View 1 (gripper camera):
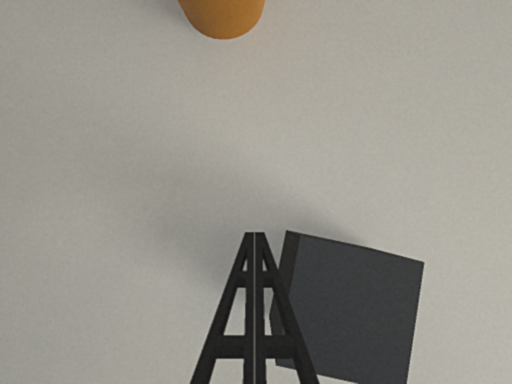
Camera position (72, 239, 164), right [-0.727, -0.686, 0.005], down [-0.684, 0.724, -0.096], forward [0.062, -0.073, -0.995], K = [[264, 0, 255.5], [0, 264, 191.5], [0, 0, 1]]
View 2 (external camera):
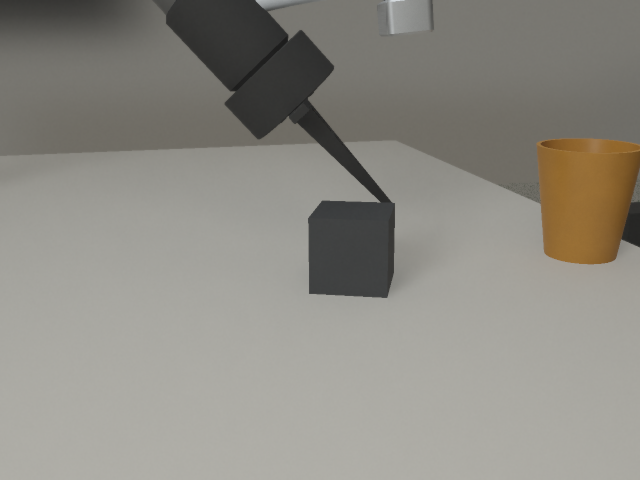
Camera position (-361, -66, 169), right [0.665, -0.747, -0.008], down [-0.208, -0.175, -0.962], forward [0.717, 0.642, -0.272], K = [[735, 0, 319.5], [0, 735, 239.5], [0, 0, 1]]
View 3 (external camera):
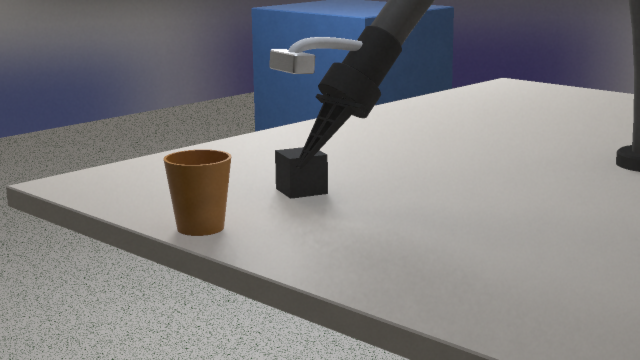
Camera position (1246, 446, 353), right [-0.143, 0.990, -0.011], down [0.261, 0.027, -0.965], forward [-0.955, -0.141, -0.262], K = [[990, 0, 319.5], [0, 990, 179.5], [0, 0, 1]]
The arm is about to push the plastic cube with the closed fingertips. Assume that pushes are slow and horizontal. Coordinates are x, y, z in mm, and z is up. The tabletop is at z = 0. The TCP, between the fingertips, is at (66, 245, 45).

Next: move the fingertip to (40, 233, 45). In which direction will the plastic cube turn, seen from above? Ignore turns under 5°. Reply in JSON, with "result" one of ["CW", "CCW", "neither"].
{"result": "CW"}
